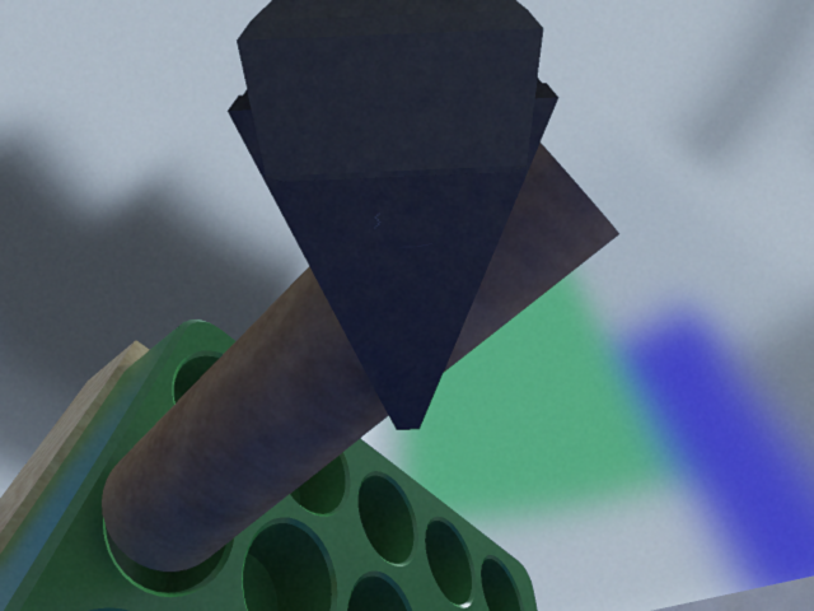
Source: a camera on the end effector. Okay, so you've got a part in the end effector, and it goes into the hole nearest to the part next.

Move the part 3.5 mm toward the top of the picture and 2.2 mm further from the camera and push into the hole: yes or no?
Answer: No. That move goes the wrong way. Swing the part's tail end 7 degrees toward the bottom of the picture, pivoting on its tip. Shift the part 3.5 mm toward the bottom of the picture and 2.2 mm further from the camera. Then slide it straight in.
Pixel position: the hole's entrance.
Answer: (176, 517)
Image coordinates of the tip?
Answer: (171, 503)
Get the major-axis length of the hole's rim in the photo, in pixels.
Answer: 137 px
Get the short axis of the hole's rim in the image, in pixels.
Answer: 122 px
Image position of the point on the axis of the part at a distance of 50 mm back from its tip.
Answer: (301, 386)
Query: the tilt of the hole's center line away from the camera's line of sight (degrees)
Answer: 37 degrees
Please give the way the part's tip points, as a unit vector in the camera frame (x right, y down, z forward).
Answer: [-0.70, 0.62, 0.36]
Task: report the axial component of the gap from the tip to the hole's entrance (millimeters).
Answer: 3.6 mm
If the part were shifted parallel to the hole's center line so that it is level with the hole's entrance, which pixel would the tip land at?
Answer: (162, 509)
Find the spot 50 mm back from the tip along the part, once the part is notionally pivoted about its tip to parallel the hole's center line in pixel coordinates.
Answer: (320, 411)
